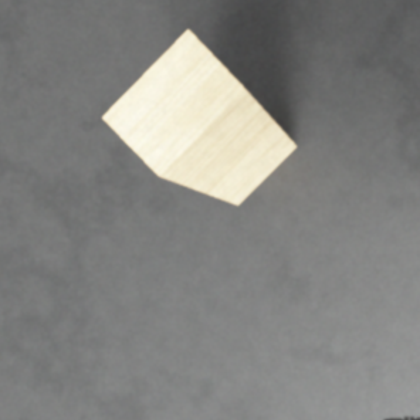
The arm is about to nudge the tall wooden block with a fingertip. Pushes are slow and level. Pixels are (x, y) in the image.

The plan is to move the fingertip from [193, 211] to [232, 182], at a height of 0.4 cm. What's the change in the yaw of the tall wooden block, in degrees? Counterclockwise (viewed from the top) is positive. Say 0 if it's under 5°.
14
